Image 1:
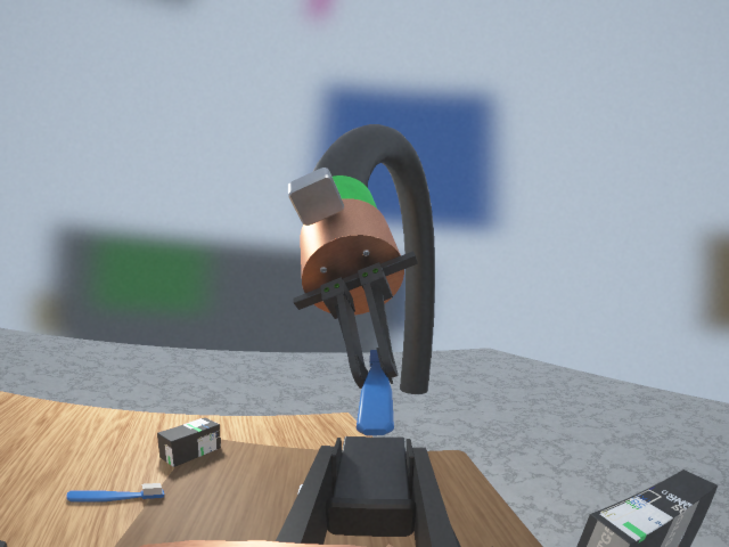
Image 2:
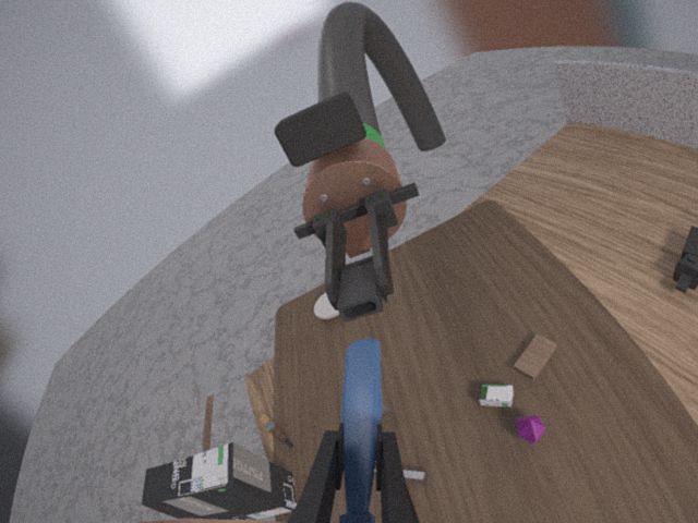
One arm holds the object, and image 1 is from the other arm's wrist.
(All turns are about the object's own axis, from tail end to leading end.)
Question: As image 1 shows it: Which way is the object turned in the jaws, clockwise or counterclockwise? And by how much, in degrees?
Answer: Clockwise, 19.6°
